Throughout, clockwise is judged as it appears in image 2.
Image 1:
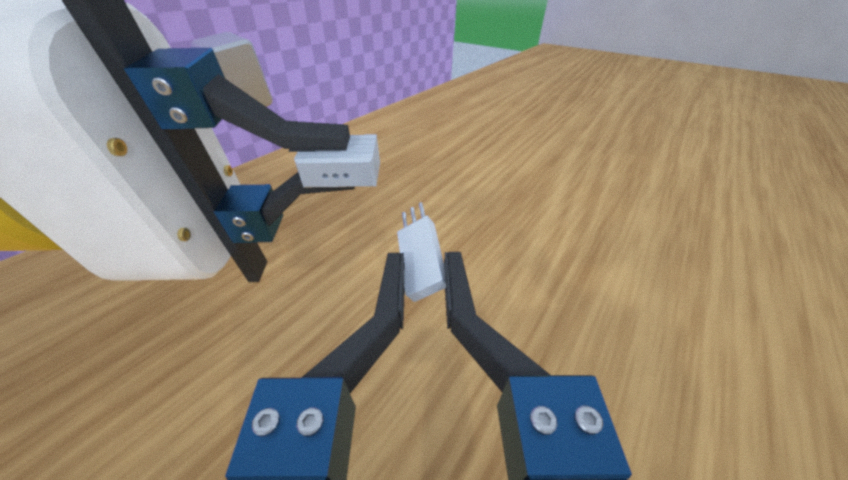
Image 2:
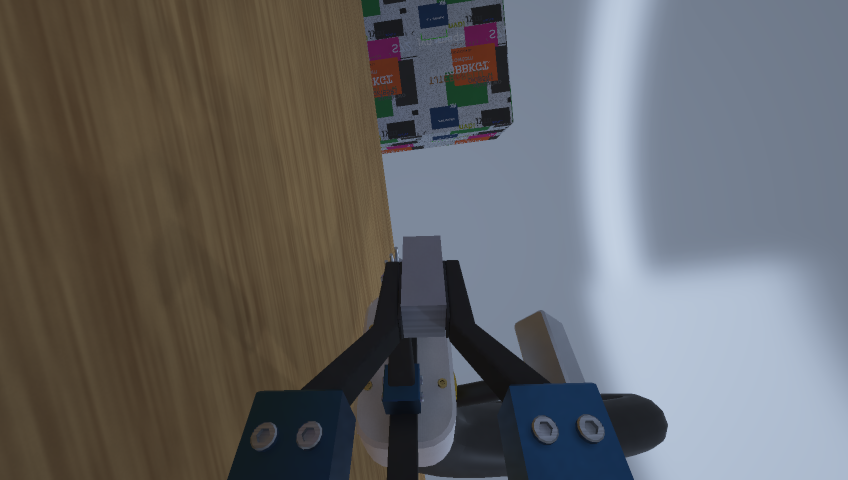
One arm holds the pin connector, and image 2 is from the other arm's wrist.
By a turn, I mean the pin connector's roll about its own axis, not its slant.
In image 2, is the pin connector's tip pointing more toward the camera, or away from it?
Toward

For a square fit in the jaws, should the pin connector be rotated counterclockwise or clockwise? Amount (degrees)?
Counterclockwise, 29 deg
